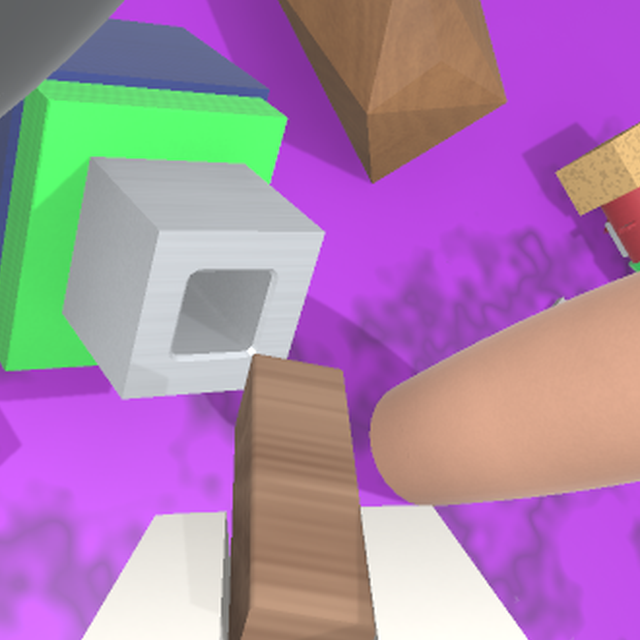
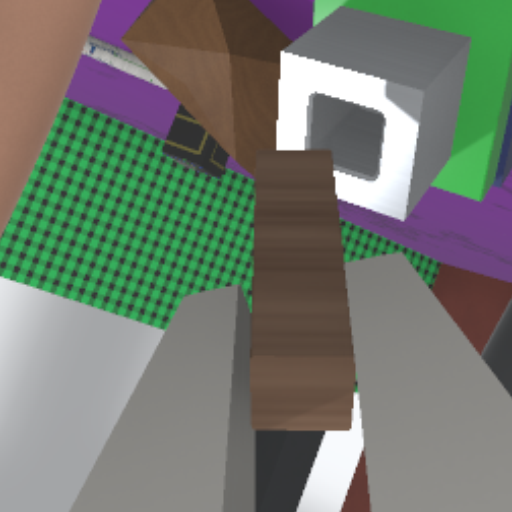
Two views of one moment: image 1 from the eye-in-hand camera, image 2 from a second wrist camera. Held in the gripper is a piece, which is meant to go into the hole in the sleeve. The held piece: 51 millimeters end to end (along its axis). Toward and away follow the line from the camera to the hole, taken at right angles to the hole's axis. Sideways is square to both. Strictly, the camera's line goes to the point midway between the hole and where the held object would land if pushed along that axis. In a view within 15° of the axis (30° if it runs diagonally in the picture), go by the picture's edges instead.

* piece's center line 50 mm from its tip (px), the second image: (301, 389)
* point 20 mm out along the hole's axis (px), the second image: (297, 185)
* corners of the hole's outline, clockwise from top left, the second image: (311, 93), (383, 114), (374, 180), (307, 158)
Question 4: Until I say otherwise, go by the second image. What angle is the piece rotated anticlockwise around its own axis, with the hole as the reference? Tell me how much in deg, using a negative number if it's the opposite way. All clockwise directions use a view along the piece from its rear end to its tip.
2
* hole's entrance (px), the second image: (343, 137)
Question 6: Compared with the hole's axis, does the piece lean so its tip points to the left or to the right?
left
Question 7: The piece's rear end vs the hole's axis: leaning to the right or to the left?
right
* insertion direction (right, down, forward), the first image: [-0.46, -0.53, 0.71]
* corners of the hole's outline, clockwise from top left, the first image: (192, 273), (275, 272), (252, 353), (171, 358)
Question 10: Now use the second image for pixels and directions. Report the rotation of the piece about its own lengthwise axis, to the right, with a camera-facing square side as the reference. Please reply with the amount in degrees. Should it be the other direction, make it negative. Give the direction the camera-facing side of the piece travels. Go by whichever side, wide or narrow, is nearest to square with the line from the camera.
3
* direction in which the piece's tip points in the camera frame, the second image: [0.02, -0.51, 0.86]
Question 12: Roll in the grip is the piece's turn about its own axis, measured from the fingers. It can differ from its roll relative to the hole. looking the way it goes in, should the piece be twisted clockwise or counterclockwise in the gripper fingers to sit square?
counterclockwise
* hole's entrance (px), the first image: (224, 315)
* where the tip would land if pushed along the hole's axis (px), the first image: (221, 325)
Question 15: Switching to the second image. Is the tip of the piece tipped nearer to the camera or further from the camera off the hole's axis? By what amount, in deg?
further, 18°
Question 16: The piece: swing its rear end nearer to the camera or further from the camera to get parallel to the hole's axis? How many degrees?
further, 18°
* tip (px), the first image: (288, 399)
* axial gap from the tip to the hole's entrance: 21.5 mm
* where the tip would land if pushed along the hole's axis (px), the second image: (343, 129)
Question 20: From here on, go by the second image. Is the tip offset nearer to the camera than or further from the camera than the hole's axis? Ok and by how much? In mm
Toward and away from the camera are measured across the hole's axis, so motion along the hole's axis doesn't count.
nearer, 1.5 mm
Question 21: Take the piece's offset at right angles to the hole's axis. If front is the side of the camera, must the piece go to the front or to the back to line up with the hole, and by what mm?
To the back, 1.5 mm.
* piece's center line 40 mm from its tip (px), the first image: (296, 590)
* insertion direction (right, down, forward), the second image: [0.50, -0.45, 0.74]
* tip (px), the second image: (293, 181)
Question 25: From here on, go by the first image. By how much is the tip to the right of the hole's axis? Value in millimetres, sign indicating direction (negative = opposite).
-1.3
